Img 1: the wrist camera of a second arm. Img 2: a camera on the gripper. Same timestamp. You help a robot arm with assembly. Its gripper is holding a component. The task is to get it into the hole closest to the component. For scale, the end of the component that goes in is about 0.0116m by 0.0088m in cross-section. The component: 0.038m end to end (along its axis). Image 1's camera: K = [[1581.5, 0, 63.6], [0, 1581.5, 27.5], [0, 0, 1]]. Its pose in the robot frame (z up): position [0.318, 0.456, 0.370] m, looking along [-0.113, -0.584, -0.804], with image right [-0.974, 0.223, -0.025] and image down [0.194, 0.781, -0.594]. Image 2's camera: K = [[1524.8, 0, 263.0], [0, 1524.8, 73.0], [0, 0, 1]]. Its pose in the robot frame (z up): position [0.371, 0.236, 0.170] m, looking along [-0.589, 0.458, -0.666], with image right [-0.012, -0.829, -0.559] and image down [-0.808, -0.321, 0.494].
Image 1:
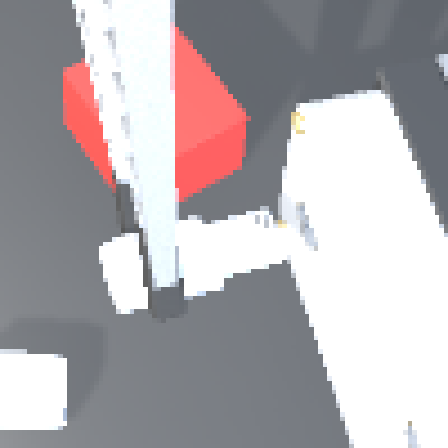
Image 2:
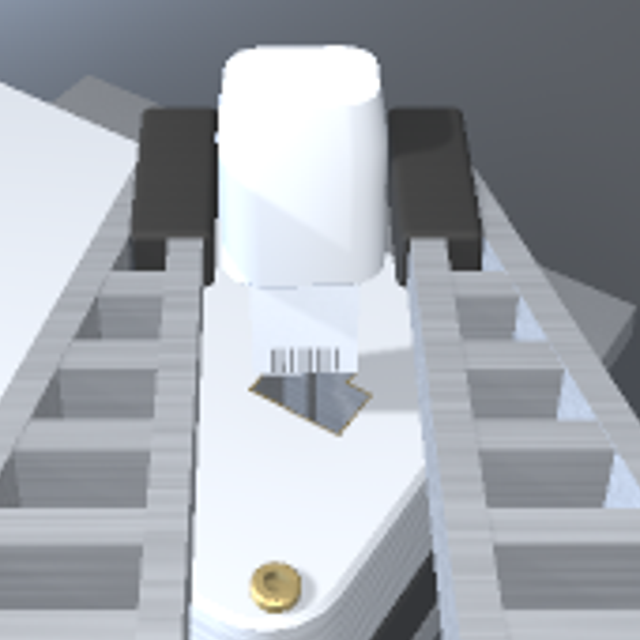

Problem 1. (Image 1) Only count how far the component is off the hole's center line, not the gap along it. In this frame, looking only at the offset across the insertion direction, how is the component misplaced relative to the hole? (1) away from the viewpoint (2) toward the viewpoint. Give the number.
2
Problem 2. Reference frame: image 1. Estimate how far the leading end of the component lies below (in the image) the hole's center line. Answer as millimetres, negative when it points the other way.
-0.3
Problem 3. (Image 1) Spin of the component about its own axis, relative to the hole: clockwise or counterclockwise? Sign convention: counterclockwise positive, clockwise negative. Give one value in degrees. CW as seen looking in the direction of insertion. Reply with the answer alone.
34
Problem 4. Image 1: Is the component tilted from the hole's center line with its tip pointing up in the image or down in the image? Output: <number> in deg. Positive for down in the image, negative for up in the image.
-3
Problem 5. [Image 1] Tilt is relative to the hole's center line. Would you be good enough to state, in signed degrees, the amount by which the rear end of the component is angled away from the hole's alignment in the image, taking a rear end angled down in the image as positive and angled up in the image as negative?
+3°
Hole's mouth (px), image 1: [307, 227]
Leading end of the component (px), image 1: [276, 233]
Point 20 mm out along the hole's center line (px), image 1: [218, 246]
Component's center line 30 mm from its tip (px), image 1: [143, 269]
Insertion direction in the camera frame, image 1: [0.98, -0.19, 0.11]
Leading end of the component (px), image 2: [304, 354]
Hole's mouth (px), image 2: [310, 392]
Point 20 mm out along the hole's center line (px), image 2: [312, 266]
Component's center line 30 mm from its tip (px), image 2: [302, 138]
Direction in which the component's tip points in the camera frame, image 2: [0.02, 0.84, 0.55]
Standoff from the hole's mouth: 7.1 mm
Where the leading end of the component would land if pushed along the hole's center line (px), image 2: [304, 397]
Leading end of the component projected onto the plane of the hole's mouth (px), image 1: [308, 226]
